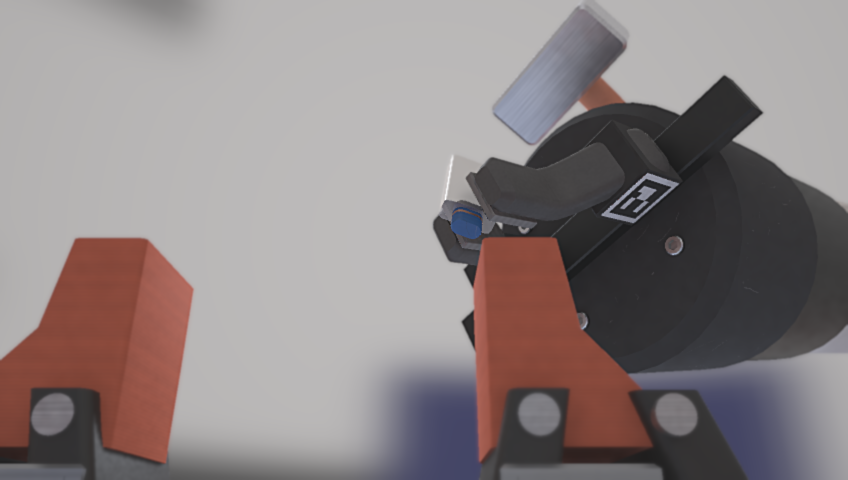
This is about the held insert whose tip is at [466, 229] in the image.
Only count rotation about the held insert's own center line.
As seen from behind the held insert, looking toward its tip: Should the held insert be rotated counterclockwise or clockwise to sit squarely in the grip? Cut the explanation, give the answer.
Counterclockwise

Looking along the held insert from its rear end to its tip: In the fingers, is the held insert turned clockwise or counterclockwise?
Clockwise

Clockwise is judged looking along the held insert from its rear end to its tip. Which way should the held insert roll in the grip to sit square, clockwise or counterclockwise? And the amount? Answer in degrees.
16 degrees counterclockwise

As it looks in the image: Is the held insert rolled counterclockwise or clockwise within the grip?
Counterclockwise
